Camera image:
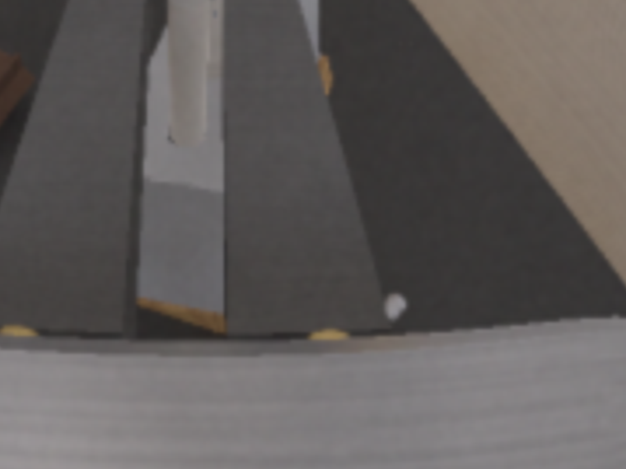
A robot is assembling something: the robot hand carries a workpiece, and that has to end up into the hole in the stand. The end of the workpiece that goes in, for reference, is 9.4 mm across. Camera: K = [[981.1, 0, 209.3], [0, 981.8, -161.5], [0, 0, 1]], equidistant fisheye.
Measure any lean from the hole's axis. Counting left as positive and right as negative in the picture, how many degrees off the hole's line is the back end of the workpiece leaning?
-6°
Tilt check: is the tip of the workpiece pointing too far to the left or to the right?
left
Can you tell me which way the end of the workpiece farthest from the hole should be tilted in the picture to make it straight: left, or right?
Left
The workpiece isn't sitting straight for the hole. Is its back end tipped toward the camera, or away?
Toward
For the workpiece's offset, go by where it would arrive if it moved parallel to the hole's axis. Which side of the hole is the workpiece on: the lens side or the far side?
the lens side
